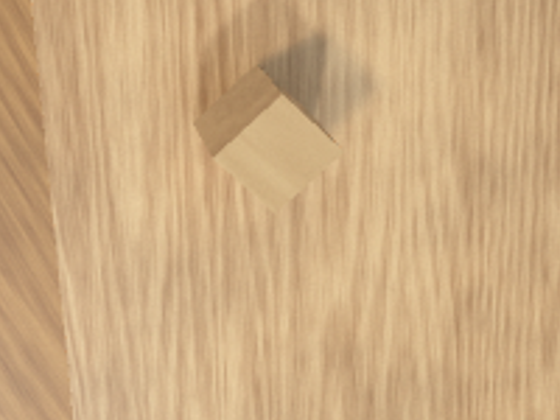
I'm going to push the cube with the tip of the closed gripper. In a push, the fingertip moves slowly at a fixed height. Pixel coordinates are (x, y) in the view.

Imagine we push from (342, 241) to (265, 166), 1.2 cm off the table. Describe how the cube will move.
It slides, and turns clockwise by about 20° (seen from above).
